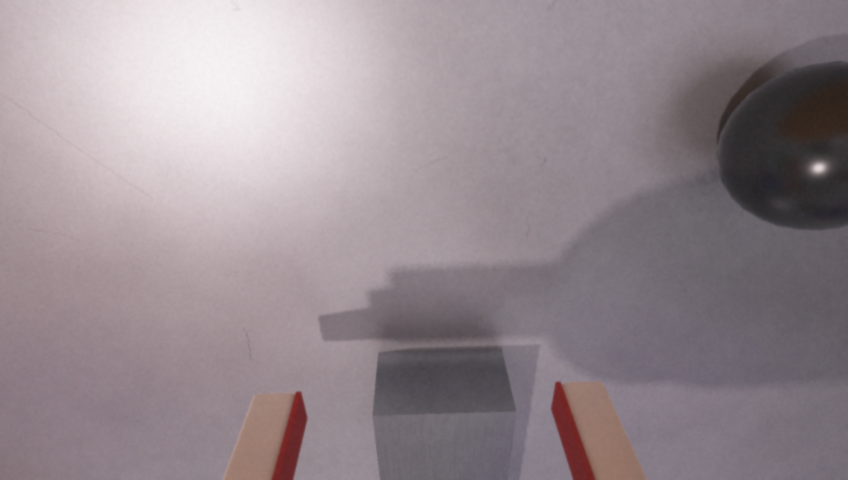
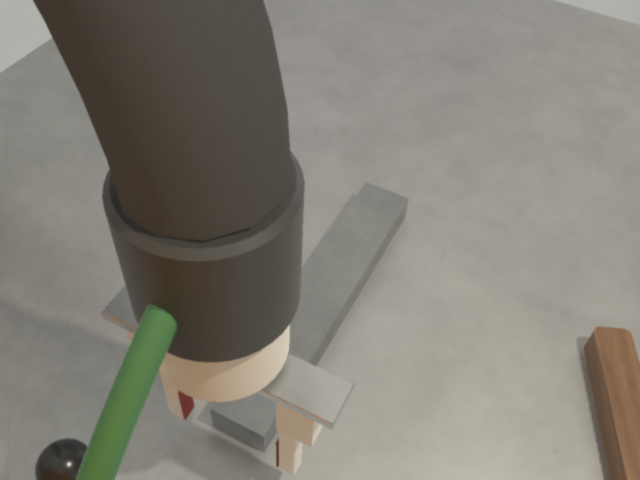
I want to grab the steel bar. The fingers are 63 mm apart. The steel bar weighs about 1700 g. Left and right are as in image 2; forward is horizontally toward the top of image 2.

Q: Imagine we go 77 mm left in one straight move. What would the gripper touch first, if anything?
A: Nothing
